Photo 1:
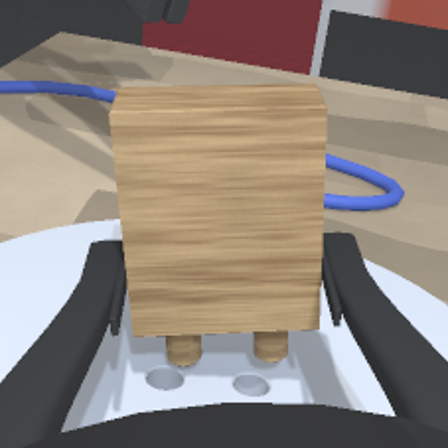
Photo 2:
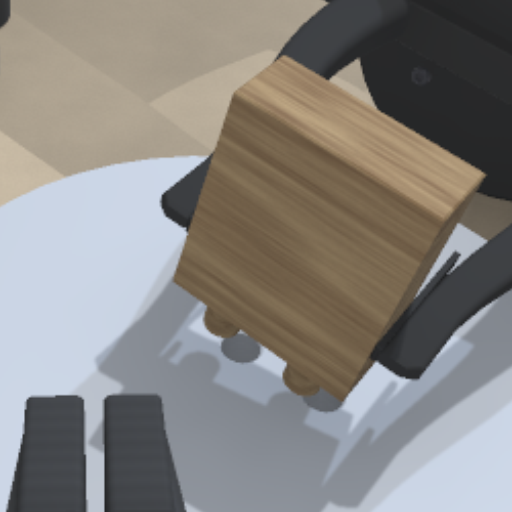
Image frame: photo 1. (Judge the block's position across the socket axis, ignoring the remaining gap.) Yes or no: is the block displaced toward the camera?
No
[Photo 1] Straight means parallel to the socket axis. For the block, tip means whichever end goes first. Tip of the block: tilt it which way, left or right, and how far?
9° to the left
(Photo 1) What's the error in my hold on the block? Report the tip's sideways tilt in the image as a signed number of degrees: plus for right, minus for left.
9°
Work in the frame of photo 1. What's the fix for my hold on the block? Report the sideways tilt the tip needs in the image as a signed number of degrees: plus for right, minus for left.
-9°
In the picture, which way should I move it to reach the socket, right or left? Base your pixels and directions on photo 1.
left
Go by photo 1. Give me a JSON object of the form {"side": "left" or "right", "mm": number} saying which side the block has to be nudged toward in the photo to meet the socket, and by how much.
{"side": "left", "mm": 3.7}
